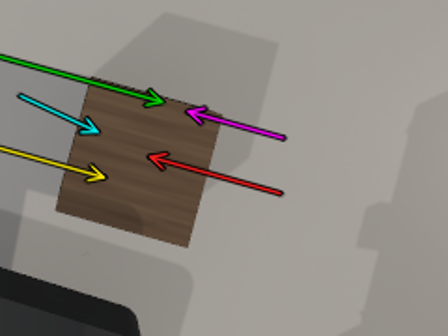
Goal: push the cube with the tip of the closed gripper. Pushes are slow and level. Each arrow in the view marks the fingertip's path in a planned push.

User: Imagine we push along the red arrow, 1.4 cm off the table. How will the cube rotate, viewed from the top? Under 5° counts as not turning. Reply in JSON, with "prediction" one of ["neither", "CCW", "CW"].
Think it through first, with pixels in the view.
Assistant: The push goes from (280, 193) to (150, 157).
In the view, it goes mostly left.
The center of mass is at (134, 154).
The push's line passes through the center of mass.
Pushing left, through the center of mass, slides it with almost no turn.
Answer: {"prediction": "neither"}
